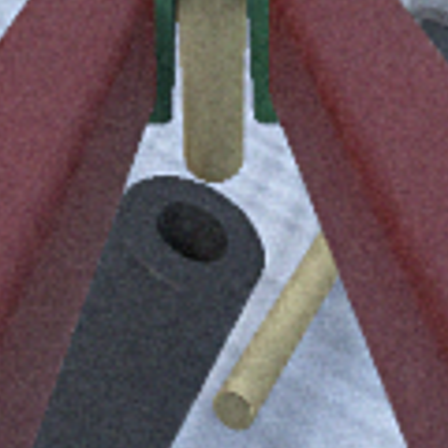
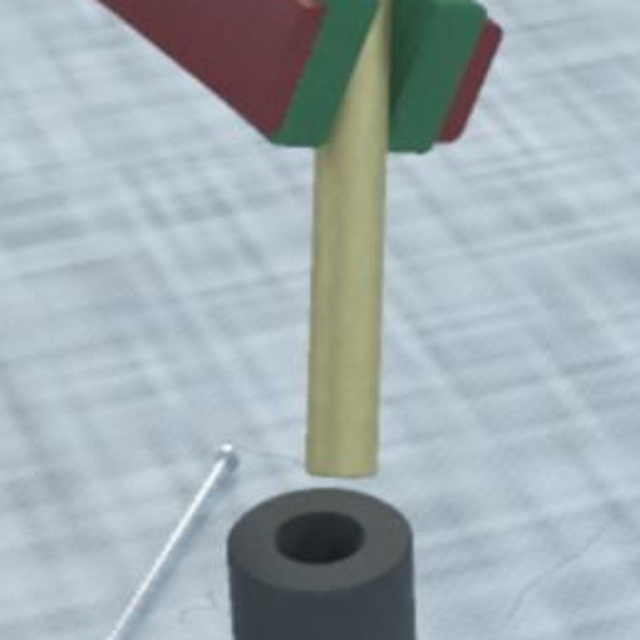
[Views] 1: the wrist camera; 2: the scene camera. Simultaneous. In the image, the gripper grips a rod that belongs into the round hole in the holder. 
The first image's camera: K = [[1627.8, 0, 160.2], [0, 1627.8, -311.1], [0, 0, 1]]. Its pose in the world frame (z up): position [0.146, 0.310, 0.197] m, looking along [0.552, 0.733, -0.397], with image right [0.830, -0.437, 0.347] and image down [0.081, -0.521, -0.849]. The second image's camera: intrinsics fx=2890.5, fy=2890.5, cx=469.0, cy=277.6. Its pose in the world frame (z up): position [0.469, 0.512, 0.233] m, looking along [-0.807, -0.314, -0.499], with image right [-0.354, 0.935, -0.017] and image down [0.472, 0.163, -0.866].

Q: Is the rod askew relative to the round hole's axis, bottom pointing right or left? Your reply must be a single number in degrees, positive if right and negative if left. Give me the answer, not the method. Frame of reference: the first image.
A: 13.1

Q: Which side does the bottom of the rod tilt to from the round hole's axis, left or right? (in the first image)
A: Right

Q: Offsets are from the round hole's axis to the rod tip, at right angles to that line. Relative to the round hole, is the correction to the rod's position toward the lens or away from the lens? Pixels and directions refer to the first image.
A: Toward the lens

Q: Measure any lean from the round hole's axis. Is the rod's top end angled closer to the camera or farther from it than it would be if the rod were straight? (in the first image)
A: It's angled closer to the camera.
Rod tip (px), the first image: [214, 157]
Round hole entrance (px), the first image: [192, 231]
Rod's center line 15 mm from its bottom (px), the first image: [212, 86]
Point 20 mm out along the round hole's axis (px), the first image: [256, 102]
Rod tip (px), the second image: [341, 475]
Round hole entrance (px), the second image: [319, 537]
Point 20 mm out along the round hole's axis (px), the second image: [310, 363]
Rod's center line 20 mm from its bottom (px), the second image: [347, 266]
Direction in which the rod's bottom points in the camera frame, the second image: [-0.03, 1.00, 0.01]
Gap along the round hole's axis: 8.6 mm
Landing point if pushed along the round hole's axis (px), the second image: [344, 549]
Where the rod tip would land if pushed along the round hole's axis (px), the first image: [187, 211]

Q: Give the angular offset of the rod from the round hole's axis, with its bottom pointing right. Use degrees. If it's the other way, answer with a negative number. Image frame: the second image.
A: -4.5

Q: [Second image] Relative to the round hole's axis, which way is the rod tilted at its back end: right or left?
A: Right
